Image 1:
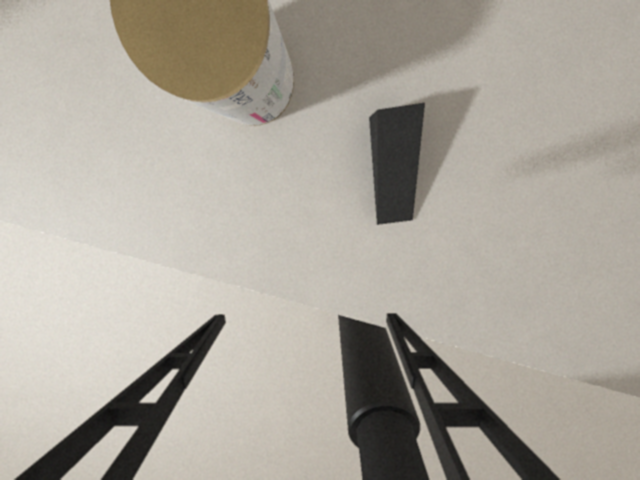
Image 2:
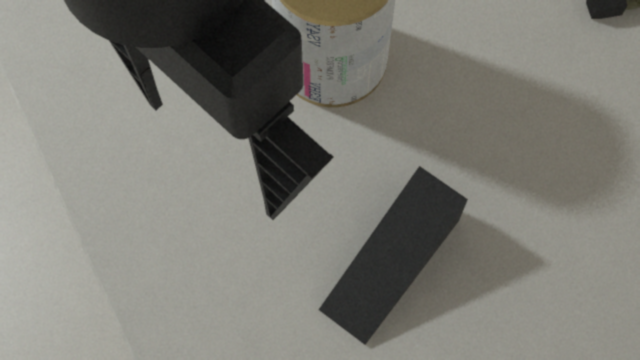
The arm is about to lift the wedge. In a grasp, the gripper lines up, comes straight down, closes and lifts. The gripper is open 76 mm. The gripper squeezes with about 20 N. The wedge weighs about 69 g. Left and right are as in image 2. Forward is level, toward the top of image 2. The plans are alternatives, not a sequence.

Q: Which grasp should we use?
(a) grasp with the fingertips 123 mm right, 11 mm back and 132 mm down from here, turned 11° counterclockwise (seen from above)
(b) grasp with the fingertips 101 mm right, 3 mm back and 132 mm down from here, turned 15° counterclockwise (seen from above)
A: (b)

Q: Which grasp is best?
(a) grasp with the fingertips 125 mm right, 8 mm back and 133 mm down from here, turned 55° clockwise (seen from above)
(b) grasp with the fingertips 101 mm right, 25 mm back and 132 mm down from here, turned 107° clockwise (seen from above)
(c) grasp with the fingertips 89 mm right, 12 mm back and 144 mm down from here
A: (c)

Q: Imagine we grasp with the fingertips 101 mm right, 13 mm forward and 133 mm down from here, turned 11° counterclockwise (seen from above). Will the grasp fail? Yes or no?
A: No

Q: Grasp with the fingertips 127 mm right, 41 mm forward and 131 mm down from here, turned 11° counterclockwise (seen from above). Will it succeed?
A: No.

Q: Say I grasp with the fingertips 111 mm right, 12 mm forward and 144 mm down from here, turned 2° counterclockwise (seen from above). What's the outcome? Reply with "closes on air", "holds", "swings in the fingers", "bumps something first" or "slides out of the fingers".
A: holds

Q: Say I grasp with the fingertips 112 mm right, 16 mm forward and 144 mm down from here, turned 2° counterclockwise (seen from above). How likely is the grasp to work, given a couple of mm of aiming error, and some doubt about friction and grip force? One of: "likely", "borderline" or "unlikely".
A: likely

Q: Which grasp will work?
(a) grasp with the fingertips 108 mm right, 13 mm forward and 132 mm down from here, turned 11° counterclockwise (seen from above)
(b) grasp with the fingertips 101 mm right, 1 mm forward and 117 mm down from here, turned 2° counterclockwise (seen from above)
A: (a)
